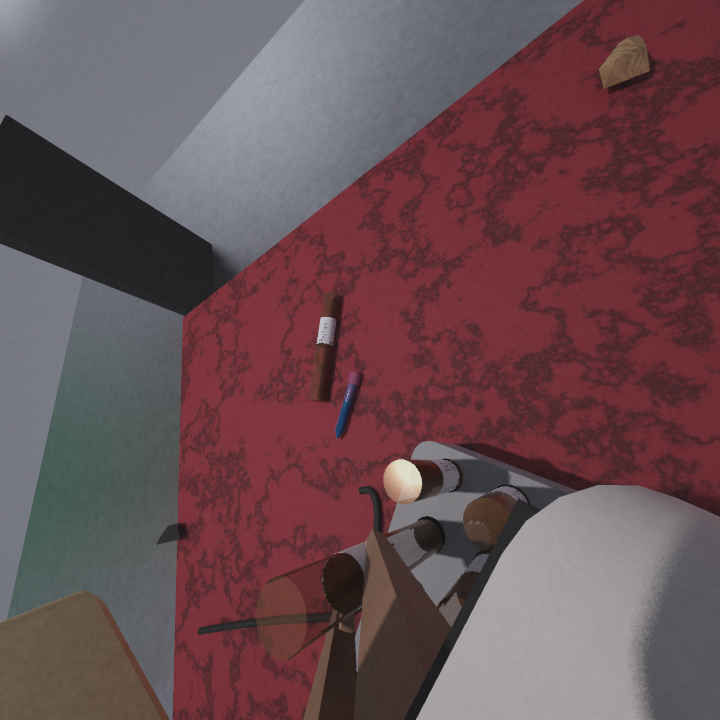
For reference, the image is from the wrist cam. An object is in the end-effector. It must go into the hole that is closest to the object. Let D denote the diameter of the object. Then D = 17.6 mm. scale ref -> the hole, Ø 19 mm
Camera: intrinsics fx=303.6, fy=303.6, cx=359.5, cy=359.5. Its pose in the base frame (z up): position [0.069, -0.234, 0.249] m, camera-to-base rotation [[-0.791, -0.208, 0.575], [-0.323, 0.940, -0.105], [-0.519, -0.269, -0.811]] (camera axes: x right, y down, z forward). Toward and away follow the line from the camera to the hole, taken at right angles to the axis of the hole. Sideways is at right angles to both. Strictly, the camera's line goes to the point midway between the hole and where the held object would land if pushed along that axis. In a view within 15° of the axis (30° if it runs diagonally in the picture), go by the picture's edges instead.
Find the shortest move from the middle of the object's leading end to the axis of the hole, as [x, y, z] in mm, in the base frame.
[-0.1, -0.8, 0.0]

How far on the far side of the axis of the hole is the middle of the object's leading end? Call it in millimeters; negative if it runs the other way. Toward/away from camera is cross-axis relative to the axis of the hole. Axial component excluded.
+0.7

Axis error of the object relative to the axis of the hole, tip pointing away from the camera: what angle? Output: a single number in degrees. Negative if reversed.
+2
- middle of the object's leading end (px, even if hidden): (427,536)
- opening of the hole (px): (429,534)
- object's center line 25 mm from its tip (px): (412,544)
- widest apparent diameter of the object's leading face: 32 px
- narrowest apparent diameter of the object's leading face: 25 px
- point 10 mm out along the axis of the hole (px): (423,537)
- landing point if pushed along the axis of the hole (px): (428,535)
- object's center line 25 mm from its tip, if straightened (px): (411,545)
